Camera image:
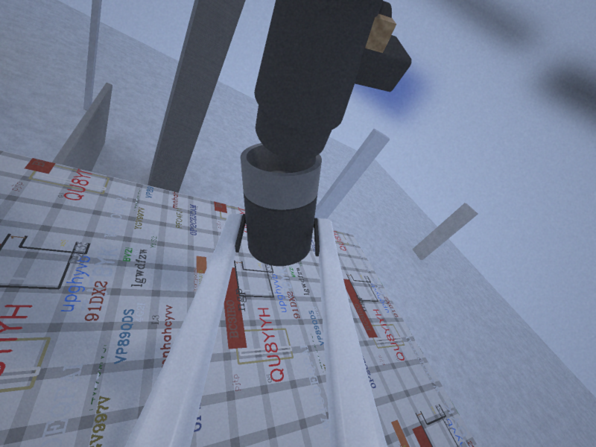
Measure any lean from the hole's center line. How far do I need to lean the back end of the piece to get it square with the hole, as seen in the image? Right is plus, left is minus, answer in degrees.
-11°
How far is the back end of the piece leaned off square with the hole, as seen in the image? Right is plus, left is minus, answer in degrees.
11°
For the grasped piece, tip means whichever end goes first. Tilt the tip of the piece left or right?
Right
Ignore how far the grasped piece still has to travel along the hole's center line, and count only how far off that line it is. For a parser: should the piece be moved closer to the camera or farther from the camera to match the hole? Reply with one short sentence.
It should be moved farther from the camera.
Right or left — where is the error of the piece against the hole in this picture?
Right
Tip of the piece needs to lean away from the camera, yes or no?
No
